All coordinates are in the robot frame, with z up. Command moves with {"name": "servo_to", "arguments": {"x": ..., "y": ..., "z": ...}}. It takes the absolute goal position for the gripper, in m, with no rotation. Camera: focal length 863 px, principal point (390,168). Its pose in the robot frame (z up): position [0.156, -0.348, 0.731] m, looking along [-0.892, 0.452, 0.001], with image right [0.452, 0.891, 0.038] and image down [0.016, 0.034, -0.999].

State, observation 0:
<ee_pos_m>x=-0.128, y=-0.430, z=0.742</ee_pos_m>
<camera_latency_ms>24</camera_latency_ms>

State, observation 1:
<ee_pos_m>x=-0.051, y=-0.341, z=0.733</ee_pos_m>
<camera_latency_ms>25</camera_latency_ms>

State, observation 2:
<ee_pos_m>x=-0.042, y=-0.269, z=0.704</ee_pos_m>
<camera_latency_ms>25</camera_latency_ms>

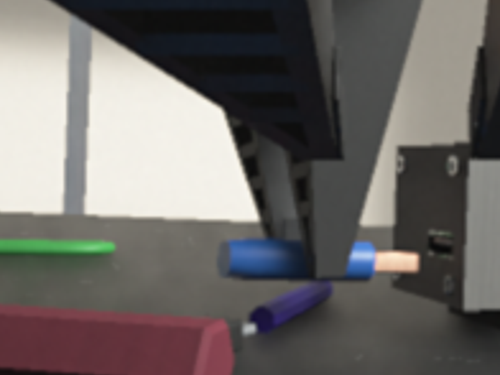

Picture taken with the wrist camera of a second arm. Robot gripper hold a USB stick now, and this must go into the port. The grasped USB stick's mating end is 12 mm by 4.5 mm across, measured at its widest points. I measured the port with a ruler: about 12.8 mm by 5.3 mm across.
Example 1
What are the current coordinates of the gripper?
x=-0.042, y=-0.269, z=0.704
